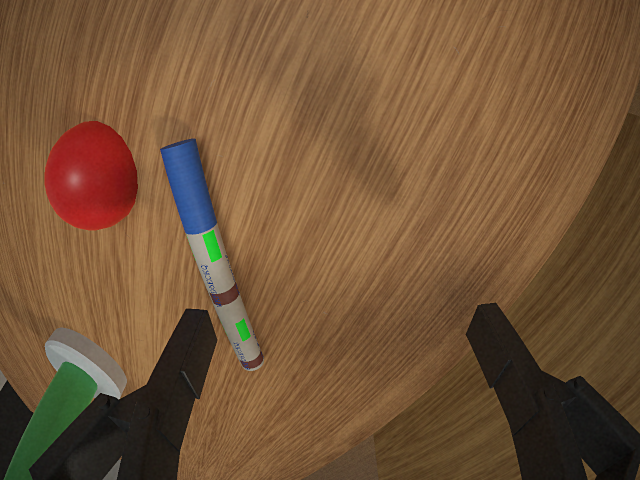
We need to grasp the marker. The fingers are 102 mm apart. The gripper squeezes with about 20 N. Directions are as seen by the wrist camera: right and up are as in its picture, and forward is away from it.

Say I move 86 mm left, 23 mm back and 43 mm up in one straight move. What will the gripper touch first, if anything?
Nothing

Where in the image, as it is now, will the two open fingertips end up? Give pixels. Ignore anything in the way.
[24, 217] and [232, 203]

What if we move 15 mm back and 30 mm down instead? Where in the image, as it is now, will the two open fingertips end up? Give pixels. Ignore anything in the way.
[207, 411] and [478, 401]

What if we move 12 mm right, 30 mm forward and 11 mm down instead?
[259, 331] and [462, 324]

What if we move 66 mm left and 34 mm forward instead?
[128, 299] and [310, 307]
